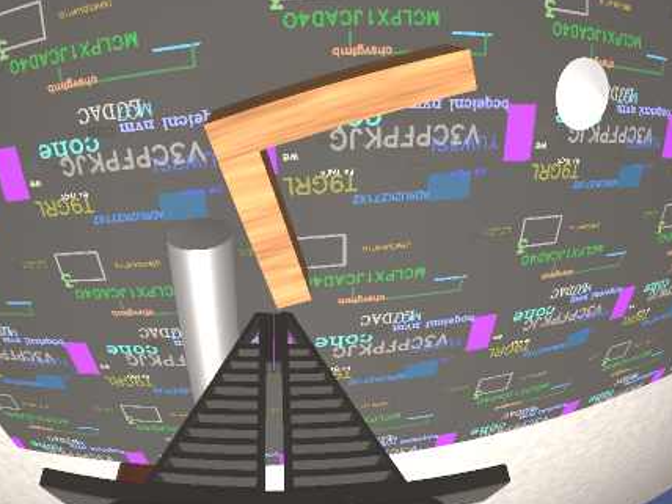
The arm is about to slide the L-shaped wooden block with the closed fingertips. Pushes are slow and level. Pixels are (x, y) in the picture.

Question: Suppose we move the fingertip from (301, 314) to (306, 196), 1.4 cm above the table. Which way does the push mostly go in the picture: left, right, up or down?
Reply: up

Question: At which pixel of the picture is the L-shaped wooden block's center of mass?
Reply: (309, 151)

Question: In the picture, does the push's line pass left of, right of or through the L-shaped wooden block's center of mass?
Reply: Through it

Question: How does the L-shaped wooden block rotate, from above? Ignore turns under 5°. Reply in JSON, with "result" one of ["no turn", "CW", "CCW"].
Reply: {"result": "no turn"}
